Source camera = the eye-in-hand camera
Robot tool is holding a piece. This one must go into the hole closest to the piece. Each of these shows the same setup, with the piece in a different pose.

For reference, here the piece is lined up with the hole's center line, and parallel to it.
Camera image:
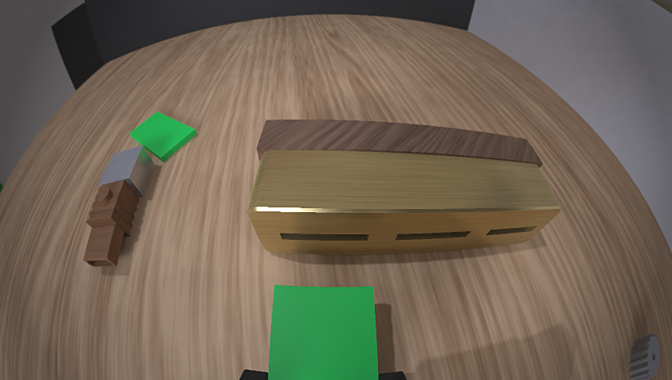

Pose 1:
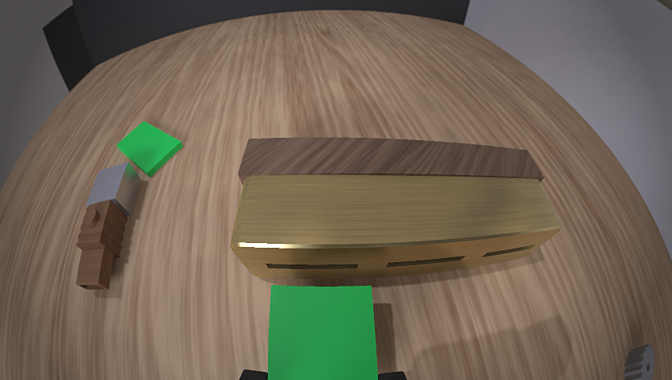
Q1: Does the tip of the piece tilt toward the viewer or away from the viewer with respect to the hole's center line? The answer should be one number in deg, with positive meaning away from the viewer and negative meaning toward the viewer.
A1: -1
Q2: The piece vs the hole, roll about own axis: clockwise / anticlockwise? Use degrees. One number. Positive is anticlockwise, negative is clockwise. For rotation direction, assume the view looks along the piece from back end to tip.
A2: -2
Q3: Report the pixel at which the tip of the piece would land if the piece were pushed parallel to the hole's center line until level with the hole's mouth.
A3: (321, 263)

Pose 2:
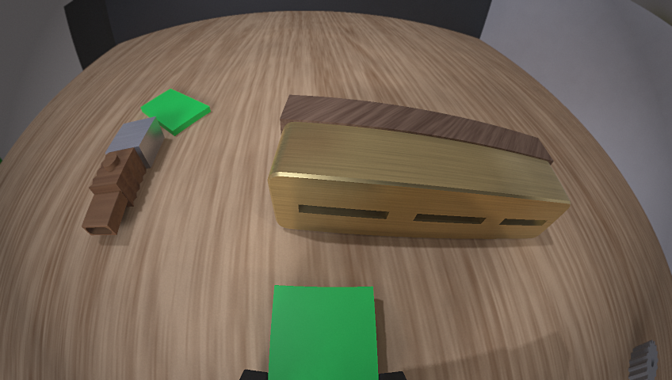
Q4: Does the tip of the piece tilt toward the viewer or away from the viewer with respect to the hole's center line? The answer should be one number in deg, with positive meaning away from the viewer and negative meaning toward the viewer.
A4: 0
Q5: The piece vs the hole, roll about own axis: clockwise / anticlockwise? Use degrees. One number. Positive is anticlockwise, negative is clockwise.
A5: 3
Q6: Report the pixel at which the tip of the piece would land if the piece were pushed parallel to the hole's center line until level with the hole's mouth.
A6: (328, 222)
